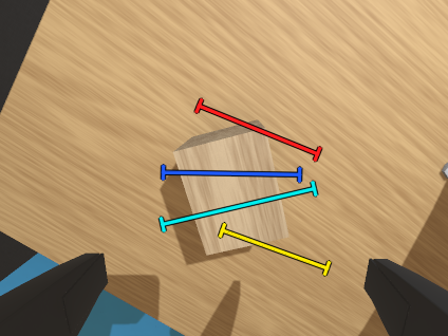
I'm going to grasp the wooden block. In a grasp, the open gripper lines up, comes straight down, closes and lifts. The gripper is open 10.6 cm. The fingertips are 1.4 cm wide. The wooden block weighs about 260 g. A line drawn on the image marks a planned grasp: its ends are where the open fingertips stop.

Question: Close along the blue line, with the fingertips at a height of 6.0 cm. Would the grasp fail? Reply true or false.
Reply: false
